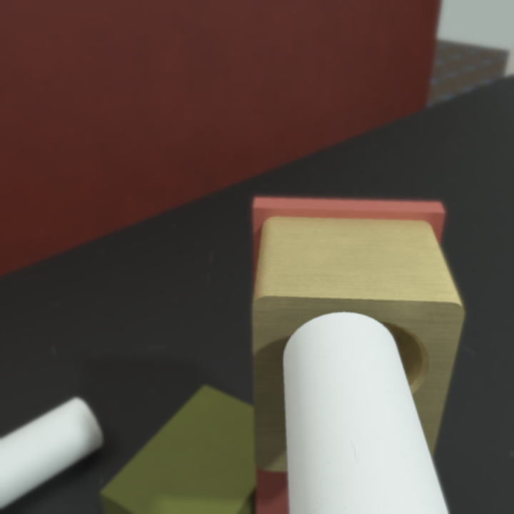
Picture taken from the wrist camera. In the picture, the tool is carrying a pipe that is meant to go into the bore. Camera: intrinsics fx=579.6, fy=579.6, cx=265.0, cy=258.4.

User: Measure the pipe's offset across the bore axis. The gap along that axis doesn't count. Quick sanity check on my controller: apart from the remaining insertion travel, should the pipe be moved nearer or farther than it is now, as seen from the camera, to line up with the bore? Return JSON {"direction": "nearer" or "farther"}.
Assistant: {"direction": "farther"}

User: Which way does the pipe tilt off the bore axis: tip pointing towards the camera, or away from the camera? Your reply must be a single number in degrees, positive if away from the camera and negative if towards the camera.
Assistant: 1

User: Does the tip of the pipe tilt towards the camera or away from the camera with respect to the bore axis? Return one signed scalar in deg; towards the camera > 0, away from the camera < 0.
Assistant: -1

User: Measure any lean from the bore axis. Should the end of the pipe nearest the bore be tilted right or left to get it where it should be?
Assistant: right

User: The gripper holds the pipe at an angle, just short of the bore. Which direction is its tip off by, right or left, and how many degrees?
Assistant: Left, 3 degrees

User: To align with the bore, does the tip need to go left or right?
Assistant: Right

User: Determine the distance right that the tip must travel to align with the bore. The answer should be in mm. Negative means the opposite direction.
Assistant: 7

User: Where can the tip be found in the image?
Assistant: [340, 358]

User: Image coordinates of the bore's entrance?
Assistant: [369, 367]

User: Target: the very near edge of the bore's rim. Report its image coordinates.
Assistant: [365, 325]

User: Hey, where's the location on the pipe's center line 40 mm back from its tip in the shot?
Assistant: [363, 495]

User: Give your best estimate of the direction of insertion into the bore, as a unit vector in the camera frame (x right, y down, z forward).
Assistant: [0.06, -0.52, 0.85]

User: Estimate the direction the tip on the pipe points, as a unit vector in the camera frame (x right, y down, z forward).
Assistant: [0.00, -0.50, 0.87]

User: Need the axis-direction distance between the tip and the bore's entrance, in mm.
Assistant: 9 mm

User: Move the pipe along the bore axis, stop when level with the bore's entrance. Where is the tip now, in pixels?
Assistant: [338, 336]
